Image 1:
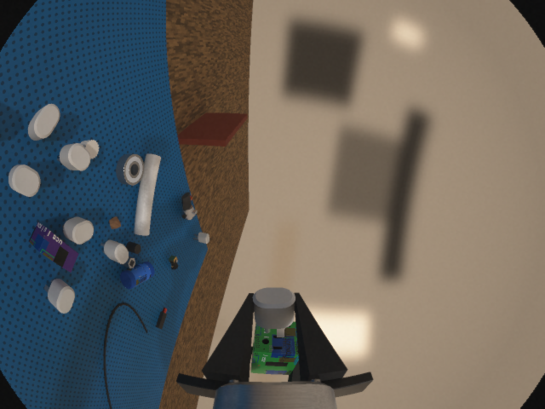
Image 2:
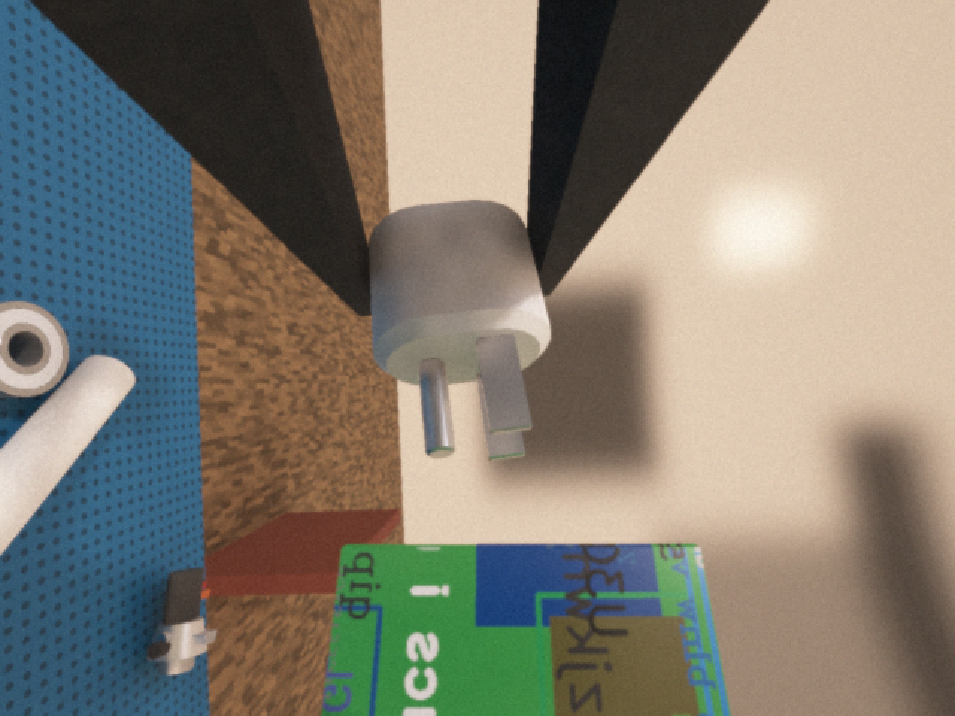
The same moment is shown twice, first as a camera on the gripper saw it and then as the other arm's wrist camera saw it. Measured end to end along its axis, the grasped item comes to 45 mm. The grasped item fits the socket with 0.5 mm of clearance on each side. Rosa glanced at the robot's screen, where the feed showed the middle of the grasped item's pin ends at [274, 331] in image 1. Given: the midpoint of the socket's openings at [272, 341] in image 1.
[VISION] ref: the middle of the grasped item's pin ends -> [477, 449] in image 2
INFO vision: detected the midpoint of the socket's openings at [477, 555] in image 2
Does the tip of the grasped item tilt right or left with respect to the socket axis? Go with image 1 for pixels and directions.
Right
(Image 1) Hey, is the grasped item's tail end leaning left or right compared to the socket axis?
Left
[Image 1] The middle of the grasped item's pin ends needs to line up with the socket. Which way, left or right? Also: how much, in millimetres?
0 mm
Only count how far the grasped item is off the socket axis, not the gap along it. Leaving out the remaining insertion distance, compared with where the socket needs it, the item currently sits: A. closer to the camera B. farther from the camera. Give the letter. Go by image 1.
B
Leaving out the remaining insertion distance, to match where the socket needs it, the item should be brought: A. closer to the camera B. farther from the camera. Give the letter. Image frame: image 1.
A
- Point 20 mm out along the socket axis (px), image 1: [275, 330]
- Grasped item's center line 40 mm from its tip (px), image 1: [274, 300]
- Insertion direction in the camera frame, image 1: [-0.13, 0.93, 0.35]
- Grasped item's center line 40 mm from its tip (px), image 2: [450, 257]
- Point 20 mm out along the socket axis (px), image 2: [477, 422]
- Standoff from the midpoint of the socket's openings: 16 mm
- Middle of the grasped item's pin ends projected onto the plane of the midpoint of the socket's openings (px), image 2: [476, 556]
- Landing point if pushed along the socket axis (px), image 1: [271, 340]
